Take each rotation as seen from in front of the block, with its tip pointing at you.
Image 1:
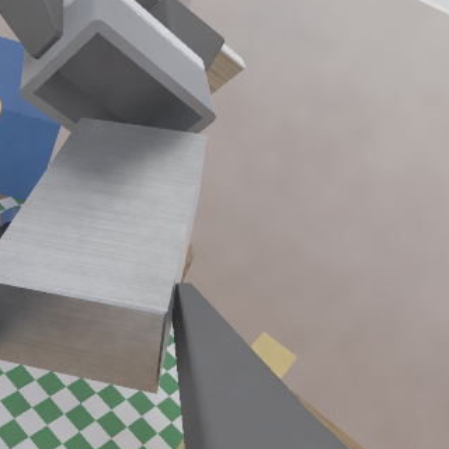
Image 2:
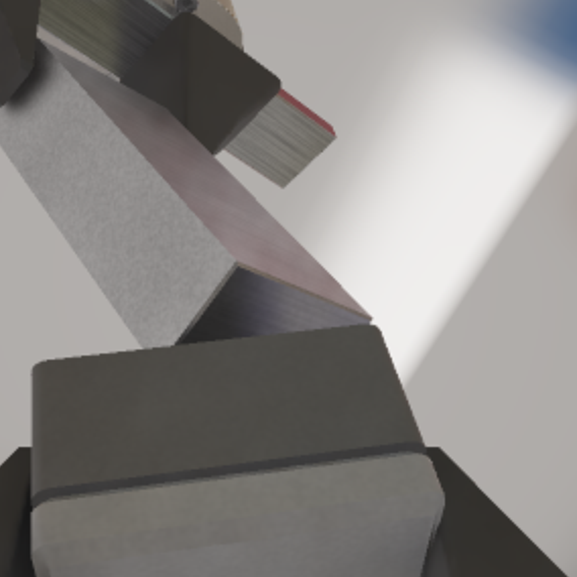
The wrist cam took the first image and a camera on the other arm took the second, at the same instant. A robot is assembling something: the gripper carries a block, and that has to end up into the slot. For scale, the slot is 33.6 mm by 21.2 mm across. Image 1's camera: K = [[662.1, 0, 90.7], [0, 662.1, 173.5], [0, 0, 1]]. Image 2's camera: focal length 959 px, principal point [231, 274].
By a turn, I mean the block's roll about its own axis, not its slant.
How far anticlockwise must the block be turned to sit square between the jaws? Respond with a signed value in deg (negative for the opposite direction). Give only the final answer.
-2

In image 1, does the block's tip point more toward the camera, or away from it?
Away
